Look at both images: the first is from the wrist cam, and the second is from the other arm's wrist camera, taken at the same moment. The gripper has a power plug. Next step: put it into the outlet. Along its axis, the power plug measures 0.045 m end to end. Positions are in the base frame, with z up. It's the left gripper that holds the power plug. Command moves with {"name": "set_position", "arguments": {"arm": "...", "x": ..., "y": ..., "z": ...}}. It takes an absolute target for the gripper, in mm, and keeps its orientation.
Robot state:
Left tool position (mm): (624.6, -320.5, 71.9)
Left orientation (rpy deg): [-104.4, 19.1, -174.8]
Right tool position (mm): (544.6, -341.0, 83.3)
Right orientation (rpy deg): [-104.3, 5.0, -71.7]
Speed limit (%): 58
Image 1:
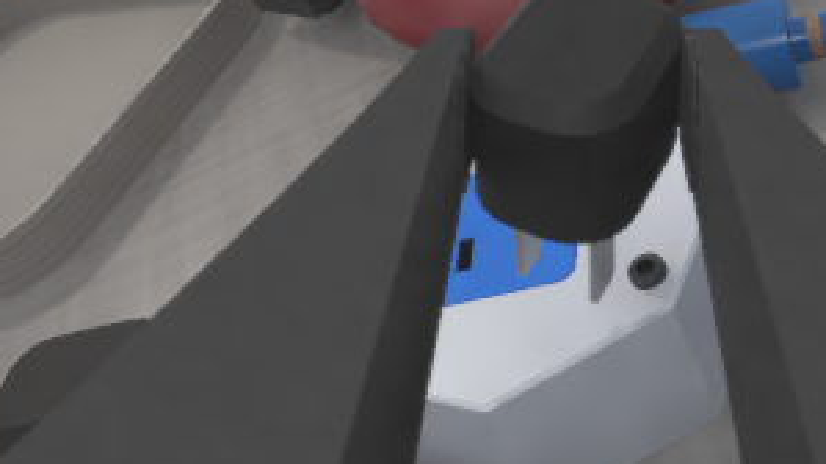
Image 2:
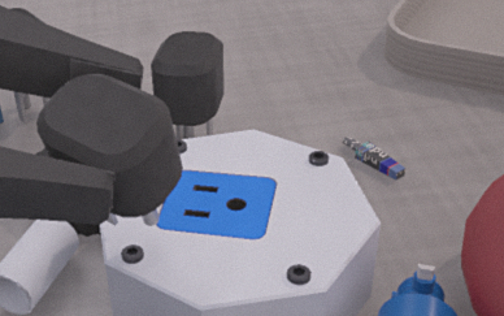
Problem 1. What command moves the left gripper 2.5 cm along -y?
{"name": "set_position", "arguments": {"arm": "left", "x": 624.6, "y": -345.5, "z": 71.9}}
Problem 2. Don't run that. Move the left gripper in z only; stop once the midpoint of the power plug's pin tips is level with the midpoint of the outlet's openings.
{"name": "set_position", "arguments": {"arm": "left", "x": 624.6, "y": -320.5, "z": 62.7}}
